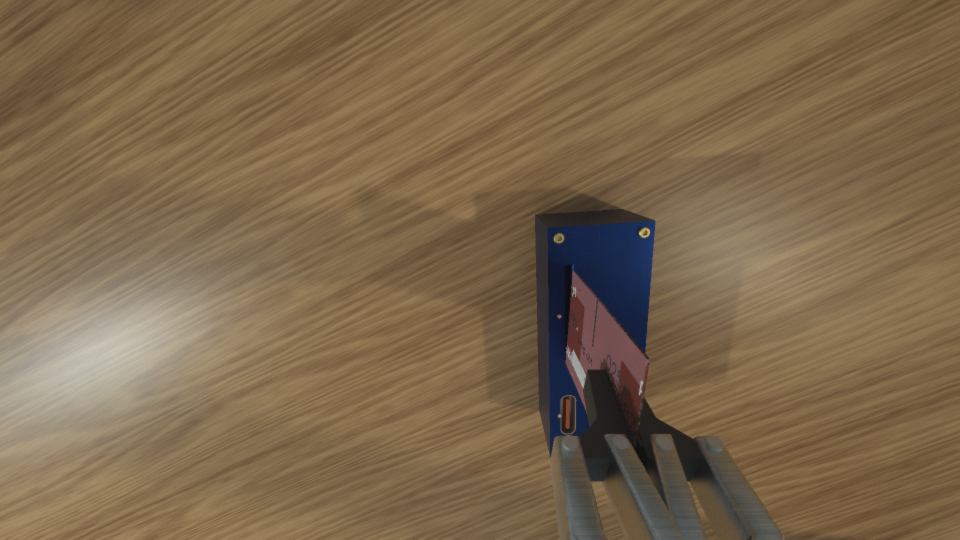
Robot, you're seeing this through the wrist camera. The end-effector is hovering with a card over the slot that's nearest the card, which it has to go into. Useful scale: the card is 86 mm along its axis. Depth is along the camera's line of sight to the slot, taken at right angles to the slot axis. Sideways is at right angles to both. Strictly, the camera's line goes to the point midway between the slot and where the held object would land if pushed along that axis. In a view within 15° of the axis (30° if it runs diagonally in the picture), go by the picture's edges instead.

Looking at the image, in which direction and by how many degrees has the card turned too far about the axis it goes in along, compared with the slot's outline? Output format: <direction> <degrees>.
clockwise 4

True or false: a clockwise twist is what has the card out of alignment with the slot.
True
